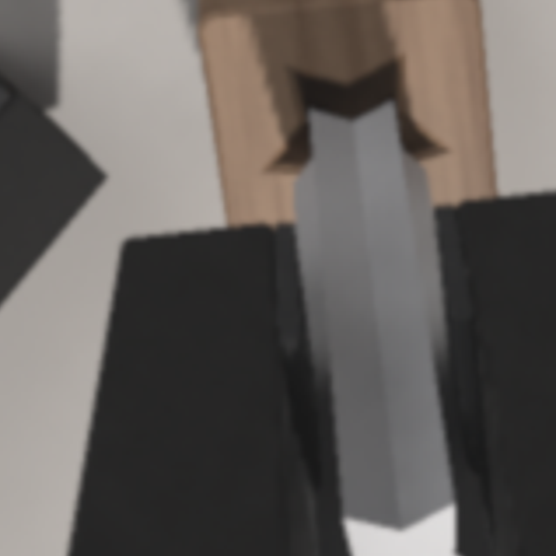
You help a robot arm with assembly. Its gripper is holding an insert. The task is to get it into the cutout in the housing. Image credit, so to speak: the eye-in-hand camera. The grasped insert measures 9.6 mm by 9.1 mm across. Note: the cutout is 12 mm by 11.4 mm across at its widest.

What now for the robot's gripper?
Move the insert 1 mm towards the camera. Then slide it straight in.
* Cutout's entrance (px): x=354, y=133
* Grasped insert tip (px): x=357, y=156
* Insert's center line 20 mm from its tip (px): x=373, y=291
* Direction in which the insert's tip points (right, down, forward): [-0.16, -0.50, 0.85]
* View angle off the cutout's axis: 25.4 degrees
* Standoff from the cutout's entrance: 2 mm
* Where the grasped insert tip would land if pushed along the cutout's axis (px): x=355, y=144
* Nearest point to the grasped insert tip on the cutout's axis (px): x=355, y=145
